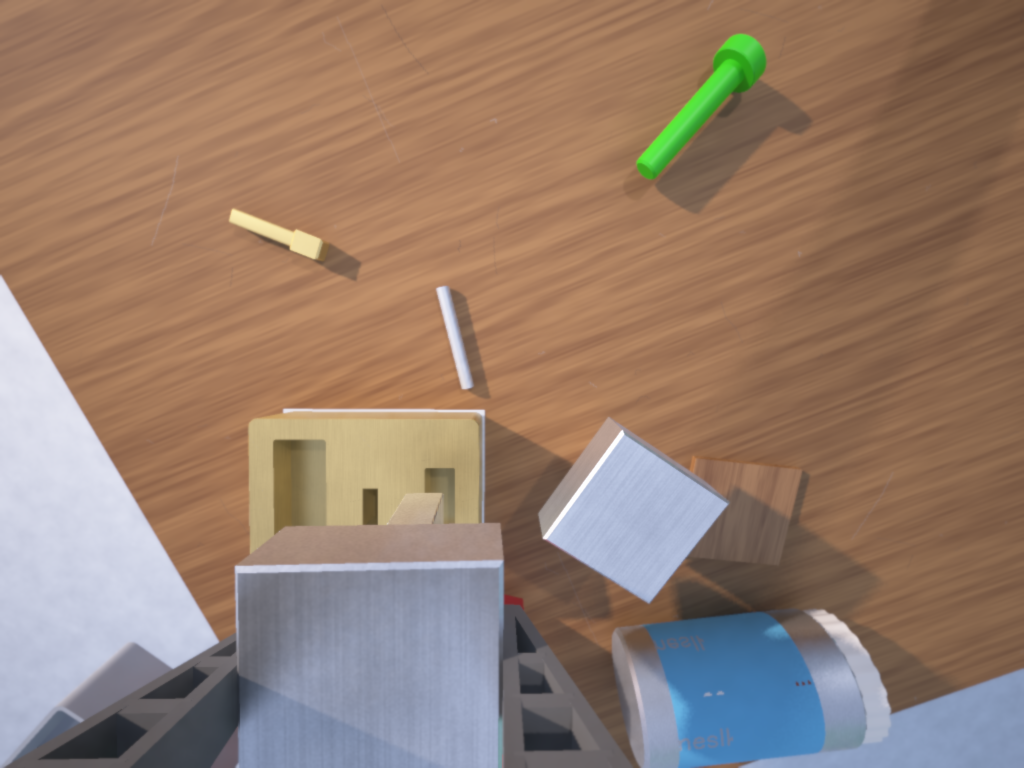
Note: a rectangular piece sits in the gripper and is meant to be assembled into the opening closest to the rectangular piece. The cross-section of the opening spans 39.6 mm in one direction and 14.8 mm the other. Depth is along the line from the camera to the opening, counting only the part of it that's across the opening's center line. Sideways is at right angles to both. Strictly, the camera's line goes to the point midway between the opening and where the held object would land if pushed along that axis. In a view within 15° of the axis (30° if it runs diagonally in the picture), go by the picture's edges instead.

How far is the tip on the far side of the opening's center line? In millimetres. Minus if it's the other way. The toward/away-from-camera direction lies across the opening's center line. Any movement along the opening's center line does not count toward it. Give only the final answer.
0.0
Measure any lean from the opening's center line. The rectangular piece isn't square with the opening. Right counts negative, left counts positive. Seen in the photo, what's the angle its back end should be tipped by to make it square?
2°
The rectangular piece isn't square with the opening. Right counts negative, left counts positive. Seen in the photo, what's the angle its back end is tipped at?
-2°
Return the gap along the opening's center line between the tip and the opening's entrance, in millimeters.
41.3 mm
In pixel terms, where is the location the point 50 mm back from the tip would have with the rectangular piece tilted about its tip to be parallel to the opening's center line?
(391, 618)
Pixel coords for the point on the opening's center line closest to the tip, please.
(424, 542)
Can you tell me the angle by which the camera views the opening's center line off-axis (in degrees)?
20°
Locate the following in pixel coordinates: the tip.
(424, 542)
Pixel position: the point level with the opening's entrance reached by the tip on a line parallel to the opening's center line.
(439, 508)
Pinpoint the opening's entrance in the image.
(439, 508)
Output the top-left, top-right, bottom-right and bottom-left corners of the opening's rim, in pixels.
(424, 468), (455, 468), (455, 548), (424, 548)
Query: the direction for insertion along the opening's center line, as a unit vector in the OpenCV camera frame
[-0.03, -0.03, 1.00]
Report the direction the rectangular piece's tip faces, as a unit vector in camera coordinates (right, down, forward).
[-0.06, -0.04, 1.00]
